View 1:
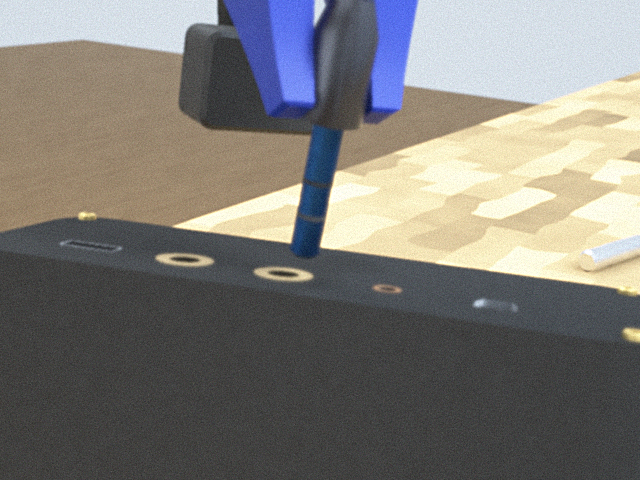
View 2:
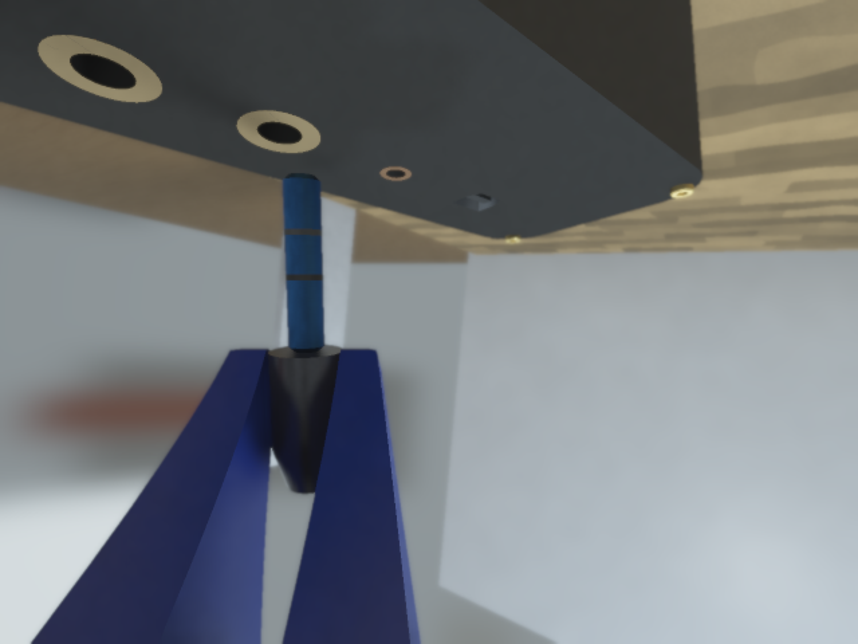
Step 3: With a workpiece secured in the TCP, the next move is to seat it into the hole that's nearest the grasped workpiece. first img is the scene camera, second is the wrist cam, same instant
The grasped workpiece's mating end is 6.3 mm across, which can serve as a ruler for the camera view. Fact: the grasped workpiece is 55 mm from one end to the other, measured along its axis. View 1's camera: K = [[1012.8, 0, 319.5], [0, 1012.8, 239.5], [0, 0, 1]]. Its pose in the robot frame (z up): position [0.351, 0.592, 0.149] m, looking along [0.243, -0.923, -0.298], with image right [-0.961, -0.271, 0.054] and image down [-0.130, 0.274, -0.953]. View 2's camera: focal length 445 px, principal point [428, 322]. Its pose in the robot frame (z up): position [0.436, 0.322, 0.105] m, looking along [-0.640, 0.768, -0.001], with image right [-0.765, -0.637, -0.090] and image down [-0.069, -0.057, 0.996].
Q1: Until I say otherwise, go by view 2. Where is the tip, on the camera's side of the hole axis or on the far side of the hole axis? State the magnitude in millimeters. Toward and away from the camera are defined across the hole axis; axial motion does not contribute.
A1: 3.3 mm to the far side
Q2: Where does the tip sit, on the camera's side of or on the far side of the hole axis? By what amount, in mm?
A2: 3.3 mm to the far side
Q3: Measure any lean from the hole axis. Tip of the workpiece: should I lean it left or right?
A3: Right.
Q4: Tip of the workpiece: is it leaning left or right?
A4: Left.
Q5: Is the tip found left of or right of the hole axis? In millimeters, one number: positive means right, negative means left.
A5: 3.6
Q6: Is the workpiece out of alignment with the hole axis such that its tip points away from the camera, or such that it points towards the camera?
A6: Towards
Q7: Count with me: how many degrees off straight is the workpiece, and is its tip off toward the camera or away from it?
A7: 13.3 degrees, toward the camera.
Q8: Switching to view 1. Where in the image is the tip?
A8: [303, 254]
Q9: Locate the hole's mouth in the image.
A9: [283, 274]
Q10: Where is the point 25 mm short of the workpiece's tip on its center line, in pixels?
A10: [325, 143]
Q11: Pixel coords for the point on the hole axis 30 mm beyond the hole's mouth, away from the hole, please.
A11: [295, 134]
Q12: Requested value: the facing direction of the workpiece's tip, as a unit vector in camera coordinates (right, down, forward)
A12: [-0.18, 0.91, 0.38]
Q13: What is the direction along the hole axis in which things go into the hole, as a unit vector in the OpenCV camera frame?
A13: [-0.09, 0.98, 0.17]
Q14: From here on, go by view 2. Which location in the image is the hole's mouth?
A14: [279, 133]
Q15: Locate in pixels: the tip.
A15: [301, 175]
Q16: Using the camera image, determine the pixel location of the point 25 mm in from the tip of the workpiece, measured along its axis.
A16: [305, 322]
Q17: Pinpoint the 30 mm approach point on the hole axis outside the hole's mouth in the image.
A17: [272, 319]
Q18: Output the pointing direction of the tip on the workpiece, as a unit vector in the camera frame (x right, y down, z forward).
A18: [0.01, -0.99, -0.13]
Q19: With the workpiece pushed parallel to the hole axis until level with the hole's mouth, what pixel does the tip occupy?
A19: [302, 146]
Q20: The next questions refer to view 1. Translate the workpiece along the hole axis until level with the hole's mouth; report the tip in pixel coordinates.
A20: [301, 278]
